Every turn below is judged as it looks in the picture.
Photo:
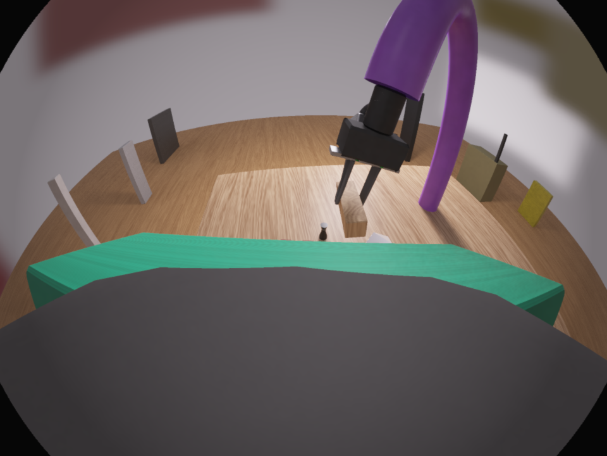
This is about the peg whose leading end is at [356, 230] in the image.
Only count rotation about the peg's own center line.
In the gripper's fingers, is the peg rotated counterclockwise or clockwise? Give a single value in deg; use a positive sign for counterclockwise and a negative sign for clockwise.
18
